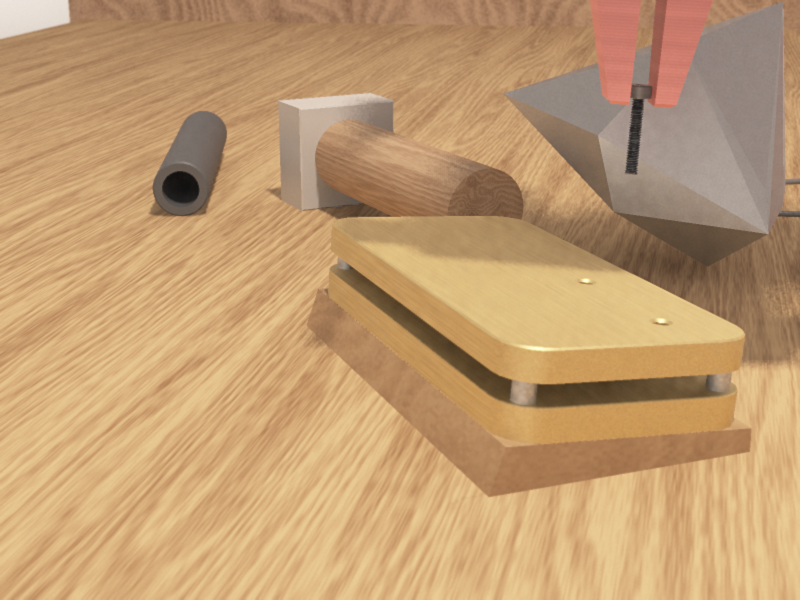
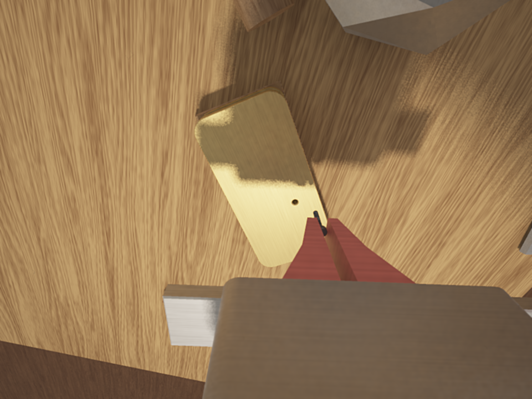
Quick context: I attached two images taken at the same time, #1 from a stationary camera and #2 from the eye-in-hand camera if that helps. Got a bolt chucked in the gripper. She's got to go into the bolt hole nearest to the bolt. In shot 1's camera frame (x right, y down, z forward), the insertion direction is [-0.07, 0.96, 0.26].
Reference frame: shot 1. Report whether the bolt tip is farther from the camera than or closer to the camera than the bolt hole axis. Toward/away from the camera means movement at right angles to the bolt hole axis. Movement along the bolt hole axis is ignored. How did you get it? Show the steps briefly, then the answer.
Shot 1: tip at (630, 174), bolt hole at (585, 281)
Shot 2: tip at (315, 212), bolt hole at (295, 202)
Let g be the gap along the axis, d the offset away from shot 1's camera, and s the offset to the right in shot 1
s ≈ 7.4 mm
In shot 1 it looks 25.4 mm out along the axis: 0.97 g + 0.24 d = 25.4
In shot 2 it looks 7.7 mm out along the axis: 0.49 g - 0.81 d + 0.32 s = 7.7
Solving: g = 24.2 mm, d = 8.1 mm
=> Farther
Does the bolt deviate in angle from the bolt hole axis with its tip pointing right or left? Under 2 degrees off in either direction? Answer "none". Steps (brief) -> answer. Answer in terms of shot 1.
Tip at (630, 174)
20 mm back along its center line: (639, 85)
If it were straight, that would be at (640, 86)
The difference has a component of 1.0 px left
At about 4.51 px/mm, that's 1.0 / 4.51 = 0.2 mm
Its tail end leans asin(0.2 / 20) = 1° that way, so its tip points right
=> none
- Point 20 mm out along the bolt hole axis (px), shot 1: (595, 195)
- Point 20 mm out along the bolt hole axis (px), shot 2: (298, 219)
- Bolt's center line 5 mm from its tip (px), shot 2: (316, 217)
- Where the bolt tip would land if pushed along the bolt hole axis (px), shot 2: (309, 192)
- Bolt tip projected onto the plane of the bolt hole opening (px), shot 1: (619, 276)
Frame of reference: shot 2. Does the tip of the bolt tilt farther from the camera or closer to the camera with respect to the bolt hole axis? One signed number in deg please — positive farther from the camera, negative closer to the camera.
1
